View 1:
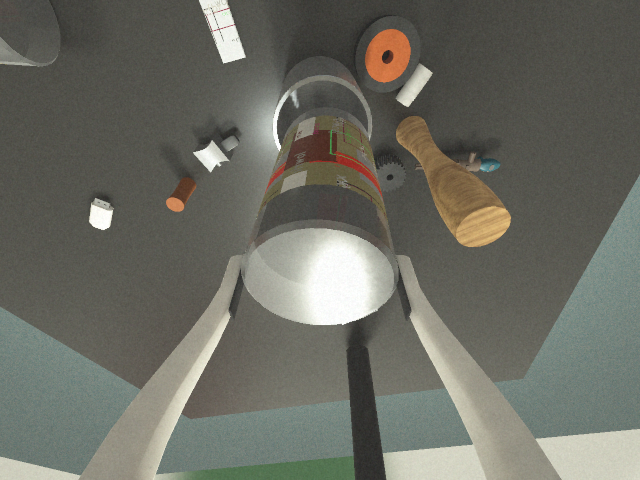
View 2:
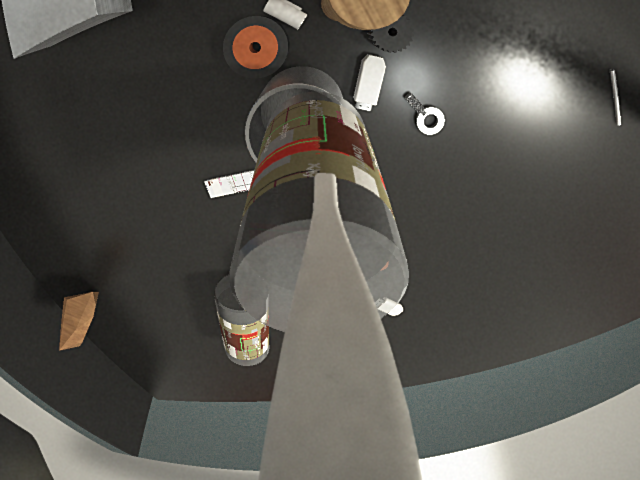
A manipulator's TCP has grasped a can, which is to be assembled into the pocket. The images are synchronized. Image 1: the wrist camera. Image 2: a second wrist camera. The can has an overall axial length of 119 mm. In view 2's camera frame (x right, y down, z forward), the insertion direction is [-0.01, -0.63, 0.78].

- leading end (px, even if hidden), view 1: [326, 152]
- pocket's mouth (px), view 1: [322, 131]
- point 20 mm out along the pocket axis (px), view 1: [323, 143]
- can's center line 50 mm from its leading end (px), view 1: [324, 190]
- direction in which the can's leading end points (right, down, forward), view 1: [0.04, -0.67, 0.74]
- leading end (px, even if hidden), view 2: [315, 137]
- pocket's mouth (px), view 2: [297, 135]
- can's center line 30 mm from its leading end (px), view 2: [316, 160]
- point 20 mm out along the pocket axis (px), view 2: [296, 147]
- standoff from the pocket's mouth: 8.5 mm
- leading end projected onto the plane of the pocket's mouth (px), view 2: [315, 132]
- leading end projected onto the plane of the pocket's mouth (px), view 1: [325, 147]
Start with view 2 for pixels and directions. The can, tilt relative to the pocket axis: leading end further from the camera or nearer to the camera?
nearer
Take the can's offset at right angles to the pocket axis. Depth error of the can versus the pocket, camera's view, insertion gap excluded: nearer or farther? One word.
nearer
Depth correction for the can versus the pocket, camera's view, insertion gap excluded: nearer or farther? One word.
farther
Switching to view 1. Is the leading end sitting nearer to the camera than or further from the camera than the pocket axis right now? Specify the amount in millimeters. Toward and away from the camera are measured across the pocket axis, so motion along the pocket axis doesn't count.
further, 11.7 mm
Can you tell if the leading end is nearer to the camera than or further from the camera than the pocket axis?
further
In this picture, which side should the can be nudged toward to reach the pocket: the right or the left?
It should be nudged toward the left.
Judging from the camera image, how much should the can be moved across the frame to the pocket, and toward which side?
1.2 mm toward the left
